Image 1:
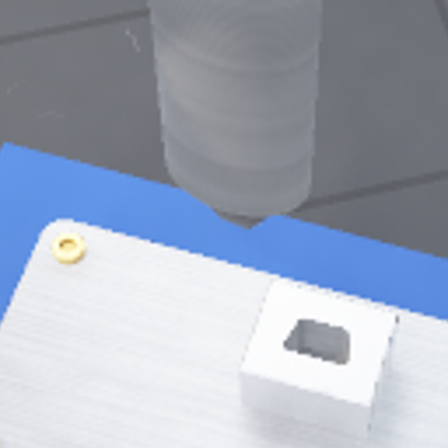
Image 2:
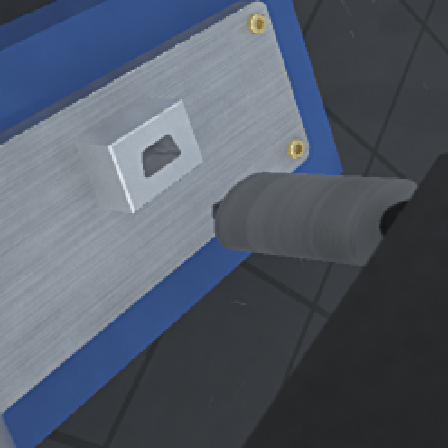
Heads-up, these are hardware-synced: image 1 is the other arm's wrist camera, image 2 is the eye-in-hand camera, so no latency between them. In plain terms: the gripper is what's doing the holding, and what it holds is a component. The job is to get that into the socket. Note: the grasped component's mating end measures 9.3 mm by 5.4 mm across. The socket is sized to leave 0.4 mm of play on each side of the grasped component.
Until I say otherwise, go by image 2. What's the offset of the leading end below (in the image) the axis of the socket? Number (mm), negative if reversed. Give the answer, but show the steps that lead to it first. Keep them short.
Leading end at (219, 207), socket at (159, 154)
Gap along the axis ≈ 29.6 mm
Pushed straight in, it lands at (122, 191)
Its miss has a component of 41.7 px toward the bottom of the picture
Scale that way ≈ 5.0 px/mm
Offset = 41.7 / 5.0 = 8.3 mm
Answer: 8.3
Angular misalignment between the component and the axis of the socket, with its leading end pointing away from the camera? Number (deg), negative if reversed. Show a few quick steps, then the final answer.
Leading end at (219, 207)
30 mm back along its center line: (336, 217)
If it were straight, that would be at (339, 226)
The difference has a component of 3.8 px nearer to the camera
At about 3.85 px/mm, that's 3.8 / 3.85 = 1.0 mm
Its back end leans asin(1.0 / 30) = 2° that way, so its leading end points further from the camera
Answer: 2
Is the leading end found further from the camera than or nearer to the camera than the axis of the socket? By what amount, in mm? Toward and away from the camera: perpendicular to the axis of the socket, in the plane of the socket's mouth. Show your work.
Image 2: leading end at (219, 207), socket at (159, 154)
Image 1: leading end at (238, 217), socket at (320, 340)
Let g be the gap along the axis, d the offset away from image 2's camera, and s the offset downward in image 2
s ≈ 8.3 mm
In image 2 it looks 12.6 mm out along the axis: 0.62 g + 0.79 d - 0.03 s = 12.6
In image 1 it looks 14.6 mm out along the axis: 0.48 g - 0.69 d - 0.54 s = 14.6
Solving: g = 29.7 mm, d = -7.0 mm
Answer: 7.0 mm nearer
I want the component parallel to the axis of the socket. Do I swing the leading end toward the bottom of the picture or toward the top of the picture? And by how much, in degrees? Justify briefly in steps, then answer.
Leading end at (219, 207)
30 mm back along its center line: (336, 217)
If it were straight, that would be at (339, 226)
The difference has a component of 9.0 px toward the top of the picture
At about 6.25 px/mm, that's 9.0 / 6.25 = 1.4 mm
Its back end leans asin(1.4 / 30) = 3° that way, so its leading end points toward the bottom of the picture
Answer: 3° up
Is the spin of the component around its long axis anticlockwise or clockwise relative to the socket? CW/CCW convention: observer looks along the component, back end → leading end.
Clockwise
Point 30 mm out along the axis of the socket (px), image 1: (326, 223)
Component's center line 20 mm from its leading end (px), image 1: (236, 103)
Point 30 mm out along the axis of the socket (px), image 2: (256, 166)
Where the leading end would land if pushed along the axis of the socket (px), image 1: (246, 334)
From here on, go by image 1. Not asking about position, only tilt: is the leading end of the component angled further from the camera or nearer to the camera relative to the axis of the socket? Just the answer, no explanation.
Nearer
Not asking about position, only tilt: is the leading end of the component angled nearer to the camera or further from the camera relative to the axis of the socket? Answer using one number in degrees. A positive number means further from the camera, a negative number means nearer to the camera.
-3
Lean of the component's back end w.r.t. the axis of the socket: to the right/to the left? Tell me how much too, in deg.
1° right
